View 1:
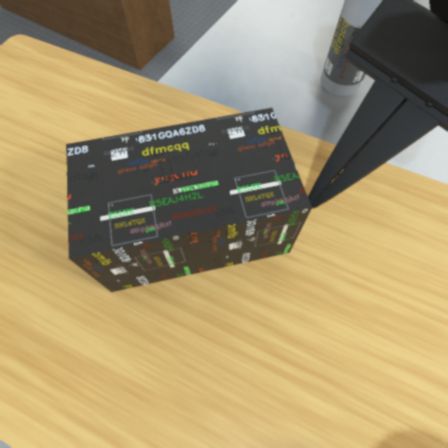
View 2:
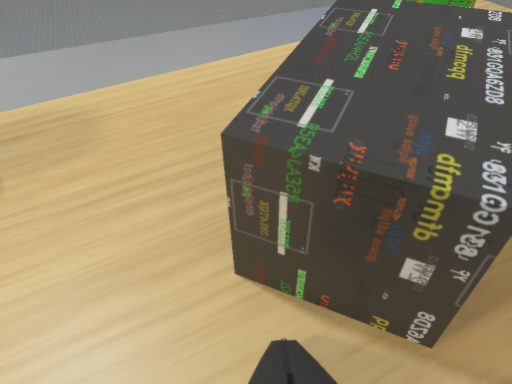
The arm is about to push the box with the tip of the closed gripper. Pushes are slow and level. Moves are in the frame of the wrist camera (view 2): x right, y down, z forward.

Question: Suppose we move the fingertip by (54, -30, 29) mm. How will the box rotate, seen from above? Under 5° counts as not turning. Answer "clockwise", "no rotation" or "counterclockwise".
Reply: counterclockwise

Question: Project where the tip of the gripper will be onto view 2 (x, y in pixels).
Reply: (388, 264)

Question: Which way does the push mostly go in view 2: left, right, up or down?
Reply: right

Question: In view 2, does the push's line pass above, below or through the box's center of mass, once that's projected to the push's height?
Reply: Below it

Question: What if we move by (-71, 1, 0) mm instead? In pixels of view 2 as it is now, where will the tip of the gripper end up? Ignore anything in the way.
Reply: (113, 349)

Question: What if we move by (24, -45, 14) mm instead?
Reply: (334, 237)
